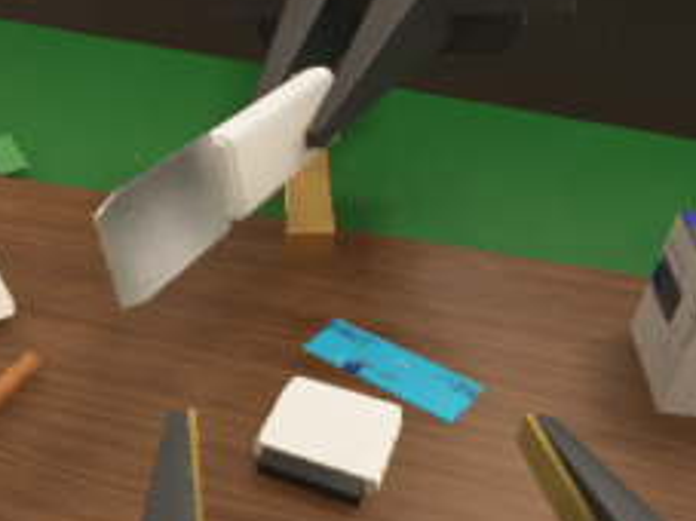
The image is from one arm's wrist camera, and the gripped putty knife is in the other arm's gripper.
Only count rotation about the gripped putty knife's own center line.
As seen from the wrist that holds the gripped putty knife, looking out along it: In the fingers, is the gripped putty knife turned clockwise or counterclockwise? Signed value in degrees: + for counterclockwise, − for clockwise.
-9
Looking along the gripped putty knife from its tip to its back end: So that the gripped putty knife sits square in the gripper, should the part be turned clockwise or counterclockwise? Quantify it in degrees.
clockwise, 9°
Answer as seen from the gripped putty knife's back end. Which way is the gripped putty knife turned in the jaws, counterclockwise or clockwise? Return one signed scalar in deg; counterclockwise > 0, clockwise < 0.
-9
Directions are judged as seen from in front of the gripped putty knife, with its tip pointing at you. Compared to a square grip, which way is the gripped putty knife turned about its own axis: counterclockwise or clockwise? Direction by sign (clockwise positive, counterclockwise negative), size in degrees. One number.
-9
